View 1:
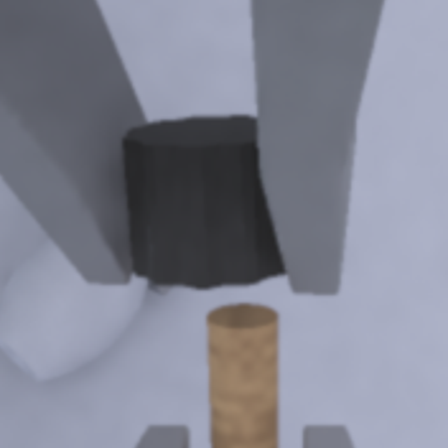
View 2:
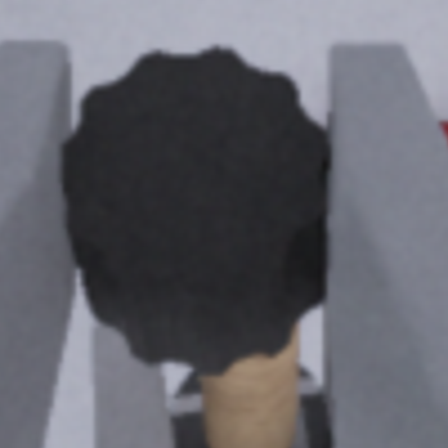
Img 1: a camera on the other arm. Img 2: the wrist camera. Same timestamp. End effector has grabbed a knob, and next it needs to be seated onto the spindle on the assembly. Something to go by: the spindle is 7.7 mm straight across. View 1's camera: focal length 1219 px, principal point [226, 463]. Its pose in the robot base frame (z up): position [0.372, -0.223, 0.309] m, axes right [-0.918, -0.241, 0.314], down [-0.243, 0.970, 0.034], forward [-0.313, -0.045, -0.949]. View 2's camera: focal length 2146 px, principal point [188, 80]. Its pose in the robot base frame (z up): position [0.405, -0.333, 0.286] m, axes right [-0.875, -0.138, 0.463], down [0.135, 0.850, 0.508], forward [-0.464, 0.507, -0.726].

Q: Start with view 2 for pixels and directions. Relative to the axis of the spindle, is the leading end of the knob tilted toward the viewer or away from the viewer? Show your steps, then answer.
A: If it were straight, the knob would be seen about 22° from end-on
It's seen about 25° from end-on
Its back end leans 25 - 22 = 3° away from the viewer, so its leading end points toward the viewer
So: toward
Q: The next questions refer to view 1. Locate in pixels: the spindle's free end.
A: [242, 315]
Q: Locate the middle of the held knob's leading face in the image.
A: [215, 264]
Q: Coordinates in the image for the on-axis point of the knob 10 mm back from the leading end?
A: [210, 168]
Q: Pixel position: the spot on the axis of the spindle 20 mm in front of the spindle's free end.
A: [239, 125]
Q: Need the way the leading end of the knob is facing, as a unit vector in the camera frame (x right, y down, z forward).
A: [0.05, 0.90, 0.43]
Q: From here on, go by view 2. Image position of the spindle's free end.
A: [247, 287]
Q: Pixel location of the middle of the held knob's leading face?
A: [205, 256]
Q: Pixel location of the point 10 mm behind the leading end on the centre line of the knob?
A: [196, 192]
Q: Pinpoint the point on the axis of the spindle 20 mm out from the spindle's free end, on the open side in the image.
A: [244, 169]
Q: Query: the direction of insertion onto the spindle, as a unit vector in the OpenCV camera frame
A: [0.03, 0.45, 0.89]
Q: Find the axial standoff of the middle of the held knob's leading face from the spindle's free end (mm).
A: 5.5 mm
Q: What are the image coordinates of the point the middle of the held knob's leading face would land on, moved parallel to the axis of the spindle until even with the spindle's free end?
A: [207, 286]
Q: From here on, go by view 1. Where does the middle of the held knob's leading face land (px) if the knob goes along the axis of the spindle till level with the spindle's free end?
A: [216, 314]
